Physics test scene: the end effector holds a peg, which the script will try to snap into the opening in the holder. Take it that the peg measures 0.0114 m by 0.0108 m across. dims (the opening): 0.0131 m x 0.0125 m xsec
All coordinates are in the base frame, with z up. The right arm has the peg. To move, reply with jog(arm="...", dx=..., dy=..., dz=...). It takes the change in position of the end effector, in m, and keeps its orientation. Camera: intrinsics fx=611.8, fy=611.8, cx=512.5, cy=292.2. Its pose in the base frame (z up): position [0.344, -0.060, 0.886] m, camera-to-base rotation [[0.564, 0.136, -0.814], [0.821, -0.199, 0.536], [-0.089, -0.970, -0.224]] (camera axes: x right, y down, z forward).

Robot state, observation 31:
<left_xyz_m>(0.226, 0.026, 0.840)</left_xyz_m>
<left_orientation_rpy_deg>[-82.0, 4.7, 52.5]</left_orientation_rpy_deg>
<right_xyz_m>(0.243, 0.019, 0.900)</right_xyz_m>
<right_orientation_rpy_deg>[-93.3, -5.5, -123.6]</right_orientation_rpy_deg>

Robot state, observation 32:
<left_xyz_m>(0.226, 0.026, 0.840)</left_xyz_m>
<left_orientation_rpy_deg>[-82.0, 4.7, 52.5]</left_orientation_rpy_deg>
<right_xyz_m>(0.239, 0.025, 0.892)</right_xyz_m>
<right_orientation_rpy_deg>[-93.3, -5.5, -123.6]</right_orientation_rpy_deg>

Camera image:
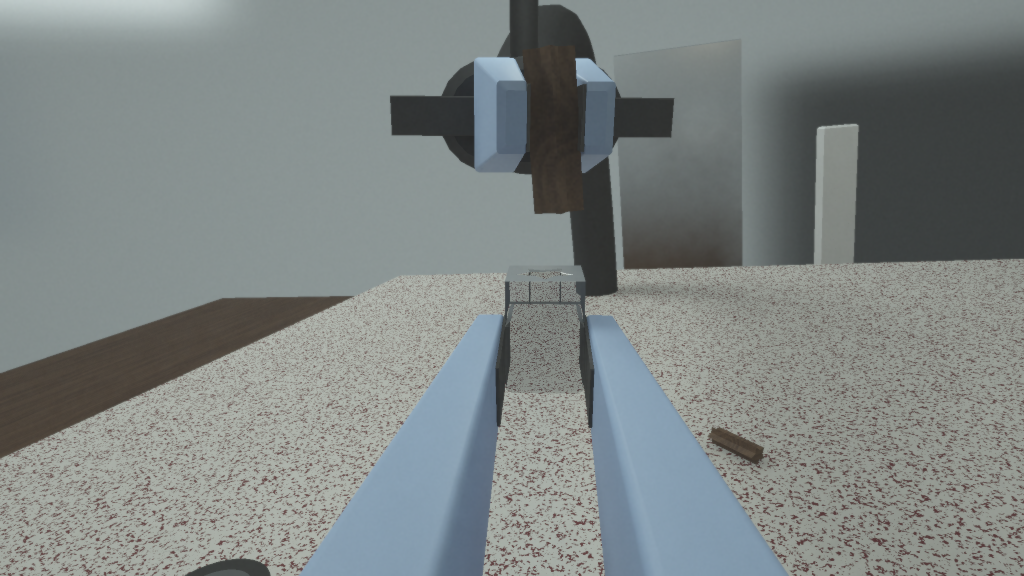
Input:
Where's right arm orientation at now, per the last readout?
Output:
[-93.3, -5.5, -123.6]

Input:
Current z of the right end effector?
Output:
0.892

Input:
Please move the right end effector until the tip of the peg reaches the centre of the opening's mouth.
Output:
jog(arm="right", dx=-0.005, dy=-0.001, dz=-0.015)

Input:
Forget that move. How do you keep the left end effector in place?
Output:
jog(arm="left", dx=0.000, dy=0.000, dz=0.000)
